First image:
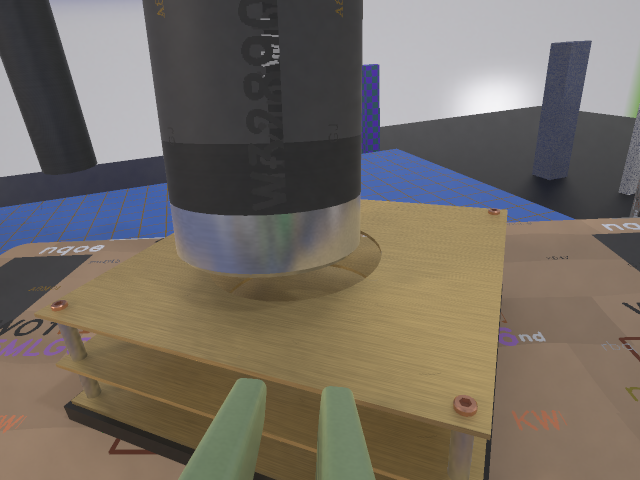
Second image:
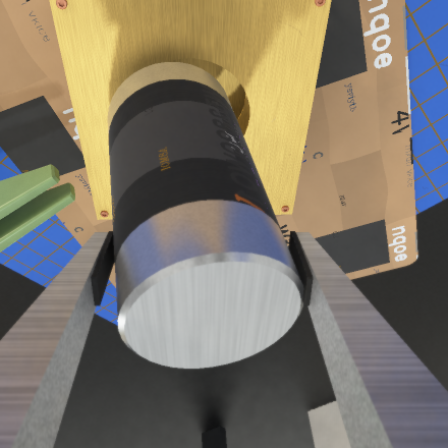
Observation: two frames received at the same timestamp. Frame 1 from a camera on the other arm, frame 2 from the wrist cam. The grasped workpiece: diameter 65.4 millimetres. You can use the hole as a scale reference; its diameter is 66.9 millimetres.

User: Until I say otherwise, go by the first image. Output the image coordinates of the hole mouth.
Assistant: [295, 254]
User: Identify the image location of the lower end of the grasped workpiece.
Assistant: [270, 244]
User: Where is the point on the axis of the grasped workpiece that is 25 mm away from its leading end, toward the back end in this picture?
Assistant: [266, 176]
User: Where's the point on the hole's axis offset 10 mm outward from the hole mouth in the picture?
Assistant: [293, 231]
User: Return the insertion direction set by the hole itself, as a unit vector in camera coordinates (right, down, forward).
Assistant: [0.07, 0.91, 0.42]
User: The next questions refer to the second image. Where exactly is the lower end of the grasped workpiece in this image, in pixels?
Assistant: [170, 119]
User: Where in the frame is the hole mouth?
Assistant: [189, 117]
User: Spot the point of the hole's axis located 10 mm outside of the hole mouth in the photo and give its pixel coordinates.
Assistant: [190, 127]
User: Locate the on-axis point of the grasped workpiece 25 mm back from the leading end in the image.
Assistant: [175, 146]
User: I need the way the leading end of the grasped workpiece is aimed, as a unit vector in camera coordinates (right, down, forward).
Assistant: [-0.17, -0.71, 0.68]
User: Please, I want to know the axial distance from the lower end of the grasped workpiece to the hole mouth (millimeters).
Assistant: 9
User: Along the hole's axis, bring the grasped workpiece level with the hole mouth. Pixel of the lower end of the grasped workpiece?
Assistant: [170, 111]
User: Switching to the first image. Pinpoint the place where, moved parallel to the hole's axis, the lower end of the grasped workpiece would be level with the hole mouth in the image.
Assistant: [273, 265]
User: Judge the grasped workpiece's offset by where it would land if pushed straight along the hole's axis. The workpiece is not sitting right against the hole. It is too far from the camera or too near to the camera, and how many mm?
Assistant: Too near to the camera, by 7 mm.
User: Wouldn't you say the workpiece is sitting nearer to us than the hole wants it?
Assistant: Yes
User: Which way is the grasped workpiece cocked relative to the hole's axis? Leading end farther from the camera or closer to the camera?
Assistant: closer
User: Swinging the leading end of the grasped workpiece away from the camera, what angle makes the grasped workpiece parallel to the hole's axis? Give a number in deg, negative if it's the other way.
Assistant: 6
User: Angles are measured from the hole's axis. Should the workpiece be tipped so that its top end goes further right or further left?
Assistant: left
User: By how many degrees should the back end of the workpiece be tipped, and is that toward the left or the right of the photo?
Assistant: 4°, toward the left.
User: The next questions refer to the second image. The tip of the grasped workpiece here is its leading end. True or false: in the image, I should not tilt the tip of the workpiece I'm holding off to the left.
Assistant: True
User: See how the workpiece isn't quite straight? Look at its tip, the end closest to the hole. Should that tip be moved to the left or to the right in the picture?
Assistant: Right
